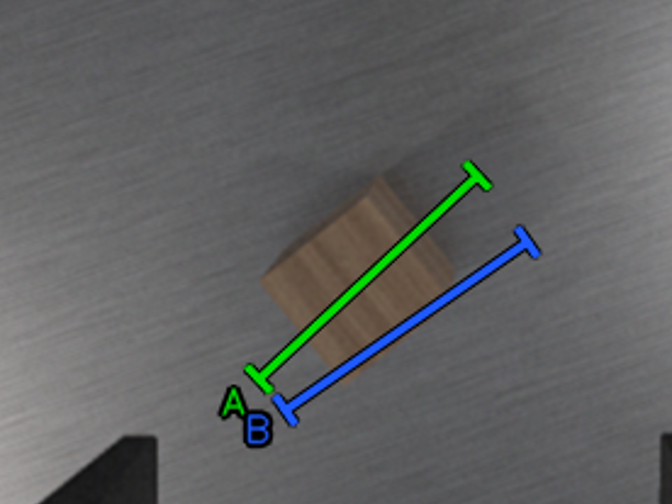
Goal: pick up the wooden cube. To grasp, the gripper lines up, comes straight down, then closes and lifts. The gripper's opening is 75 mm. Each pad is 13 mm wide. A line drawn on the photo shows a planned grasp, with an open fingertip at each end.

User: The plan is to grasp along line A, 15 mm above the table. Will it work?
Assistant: Yes.
